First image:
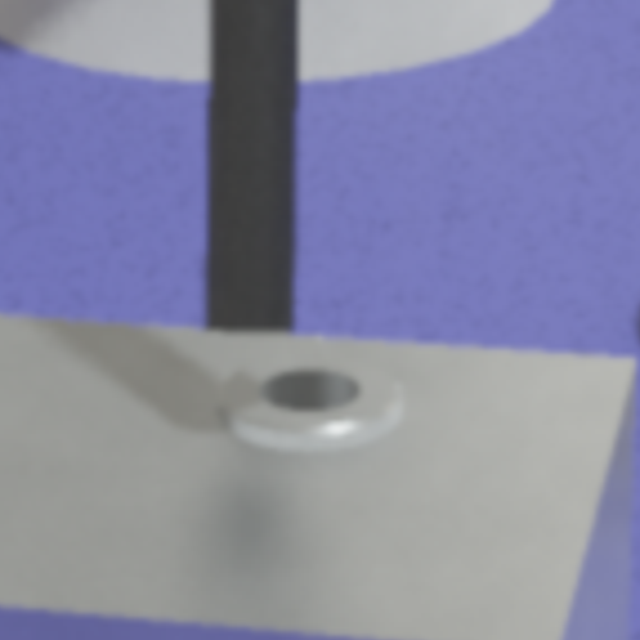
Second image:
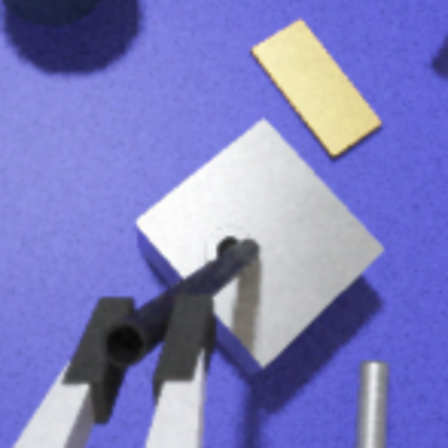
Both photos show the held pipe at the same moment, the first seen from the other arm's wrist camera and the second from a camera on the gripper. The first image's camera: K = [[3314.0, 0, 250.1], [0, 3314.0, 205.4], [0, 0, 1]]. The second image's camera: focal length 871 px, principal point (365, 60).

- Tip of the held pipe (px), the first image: (249, 332)
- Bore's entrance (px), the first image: (309, 390)
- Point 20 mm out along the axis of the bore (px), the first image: (306, 178)
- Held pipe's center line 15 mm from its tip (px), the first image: (252, 160)
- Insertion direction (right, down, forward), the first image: [0.02, 0.93, 0.37]
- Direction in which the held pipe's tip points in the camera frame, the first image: [-0.01, 1.00, -0.03]
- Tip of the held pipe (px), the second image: (248, 250)
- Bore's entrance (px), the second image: (229, 250)
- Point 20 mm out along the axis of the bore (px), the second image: (235, 237)
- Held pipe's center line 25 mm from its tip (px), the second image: (234, 261)
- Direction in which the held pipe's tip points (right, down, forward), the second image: [0.03, 0.09, 1.00]
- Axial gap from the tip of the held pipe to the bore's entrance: 7 mm
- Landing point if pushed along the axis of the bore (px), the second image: (246, 254)
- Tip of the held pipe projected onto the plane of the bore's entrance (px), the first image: (251, 400)
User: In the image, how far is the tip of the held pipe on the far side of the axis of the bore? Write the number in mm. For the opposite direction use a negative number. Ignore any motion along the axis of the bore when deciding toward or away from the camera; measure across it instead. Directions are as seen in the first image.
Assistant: -2
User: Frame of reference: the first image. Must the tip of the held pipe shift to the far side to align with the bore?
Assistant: Yes
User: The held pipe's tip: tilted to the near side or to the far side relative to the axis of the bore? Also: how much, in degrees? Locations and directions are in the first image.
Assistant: Near side, 23°
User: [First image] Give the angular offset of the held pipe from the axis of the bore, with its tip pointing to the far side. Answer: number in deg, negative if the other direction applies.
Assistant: -23
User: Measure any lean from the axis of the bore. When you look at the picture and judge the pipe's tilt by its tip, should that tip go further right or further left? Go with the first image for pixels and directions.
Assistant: The tip should go further right.
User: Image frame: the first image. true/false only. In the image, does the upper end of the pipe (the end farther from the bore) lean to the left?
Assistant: false
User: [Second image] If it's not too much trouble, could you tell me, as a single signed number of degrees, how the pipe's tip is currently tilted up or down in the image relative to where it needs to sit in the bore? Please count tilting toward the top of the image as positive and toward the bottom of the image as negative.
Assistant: +18°
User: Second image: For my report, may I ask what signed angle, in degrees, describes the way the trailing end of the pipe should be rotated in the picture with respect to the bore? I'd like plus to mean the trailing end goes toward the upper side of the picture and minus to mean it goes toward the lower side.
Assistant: +18°
